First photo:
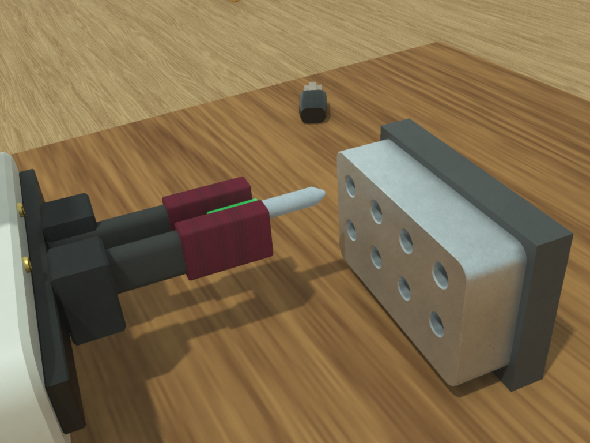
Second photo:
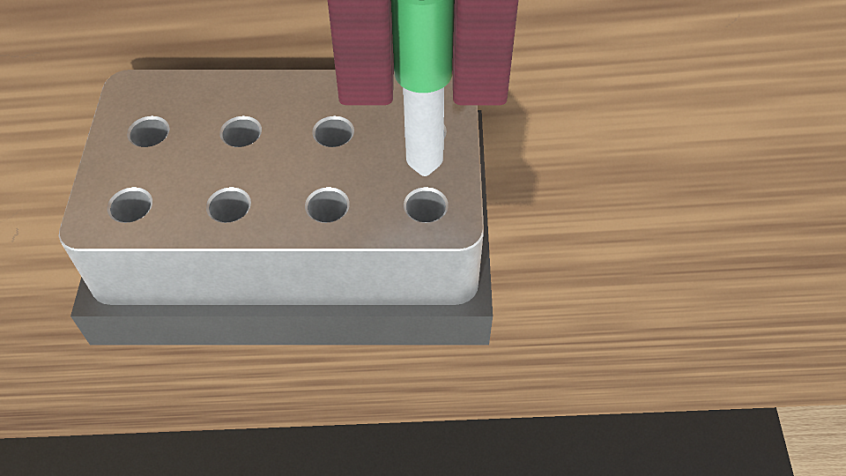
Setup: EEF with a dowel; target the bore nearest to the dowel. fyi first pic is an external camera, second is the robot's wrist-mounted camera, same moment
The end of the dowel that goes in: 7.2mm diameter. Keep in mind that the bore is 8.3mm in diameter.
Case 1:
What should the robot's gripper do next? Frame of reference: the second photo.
It's lined up and straight, so push it straight in.
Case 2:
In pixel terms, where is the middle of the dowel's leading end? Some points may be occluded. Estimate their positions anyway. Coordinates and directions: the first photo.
(324, 192)
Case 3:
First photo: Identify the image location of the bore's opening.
(350, 186)
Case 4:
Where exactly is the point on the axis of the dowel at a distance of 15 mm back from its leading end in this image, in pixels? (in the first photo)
(287, 203)
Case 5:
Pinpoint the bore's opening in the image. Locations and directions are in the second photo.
(425, 204)
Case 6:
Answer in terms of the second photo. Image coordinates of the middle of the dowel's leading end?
(424, 171)
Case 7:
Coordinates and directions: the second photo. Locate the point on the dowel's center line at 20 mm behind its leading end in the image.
(423, 98)
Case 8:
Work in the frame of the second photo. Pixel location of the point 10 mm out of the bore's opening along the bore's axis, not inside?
(426, 173)
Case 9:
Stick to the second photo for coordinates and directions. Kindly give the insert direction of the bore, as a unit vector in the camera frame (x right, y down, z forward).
[0.00, 0.58, 0.82]
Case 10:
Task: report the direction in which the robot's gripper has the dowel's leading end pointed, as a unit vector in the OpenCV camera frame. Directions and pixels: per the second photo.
[0.01, 0.58, 0.81]
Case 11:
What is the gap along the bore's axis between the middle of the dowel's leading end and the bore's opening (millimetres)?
11.1
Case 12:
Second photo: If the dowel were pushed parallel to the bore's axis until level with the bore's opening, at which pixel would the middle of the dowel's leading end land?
(424, 206)
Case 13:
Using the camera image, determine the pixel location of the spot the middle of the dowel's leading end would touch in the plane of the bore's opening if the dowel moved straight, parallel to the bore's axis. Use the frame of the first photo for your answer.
(350, 185)
